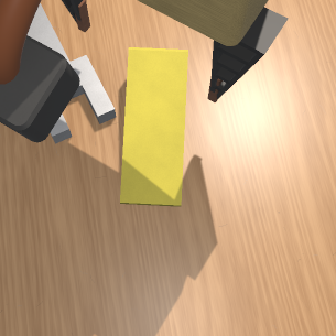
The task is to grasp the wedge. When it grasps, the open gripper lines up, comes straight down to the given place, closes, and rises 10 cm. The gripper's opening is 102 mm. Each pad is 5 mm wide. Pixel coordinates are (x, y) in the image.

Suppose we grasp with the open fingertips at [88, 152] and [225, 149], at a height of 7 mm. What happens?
It's held firmly, and lifts cleanly.
